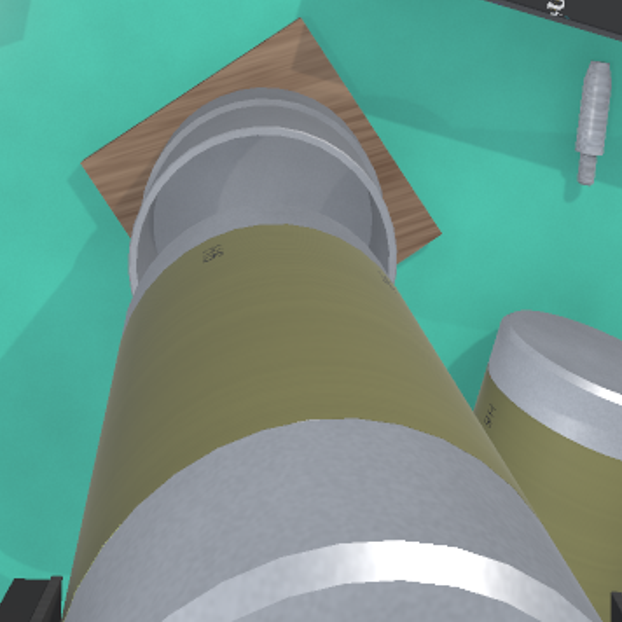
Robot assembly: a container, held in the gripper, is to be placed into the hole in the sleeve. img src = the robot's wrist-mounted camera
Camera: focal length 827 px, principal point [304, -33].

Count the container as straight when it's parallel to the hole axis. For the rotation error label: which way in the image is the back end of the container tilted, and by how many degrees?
Right, 4°
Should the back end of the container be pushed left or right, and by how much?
Left, 4°
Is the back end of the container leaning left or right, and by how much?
Right, 4°
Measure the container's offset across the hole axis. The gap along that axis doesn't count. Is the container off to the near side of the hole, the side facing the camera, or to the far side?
far
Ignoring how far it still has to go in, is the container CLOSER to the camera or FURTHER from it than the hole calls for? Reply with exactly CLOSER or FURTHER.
FURTHER
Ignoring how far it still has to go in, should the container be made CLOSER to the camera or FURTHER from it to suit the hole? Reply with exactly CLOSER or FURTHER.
CLOSER
